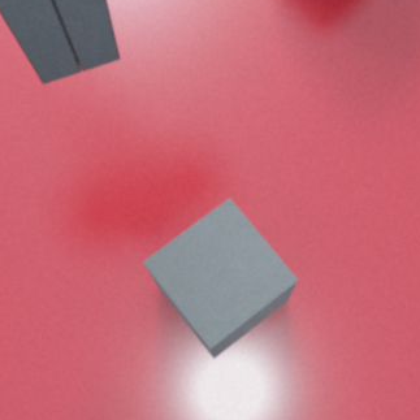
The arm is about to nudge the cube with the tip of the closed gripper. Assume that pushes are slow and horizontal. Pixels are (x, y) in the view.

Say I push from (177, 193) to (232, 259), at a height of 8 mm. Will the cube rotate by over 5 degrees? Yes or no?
Yes
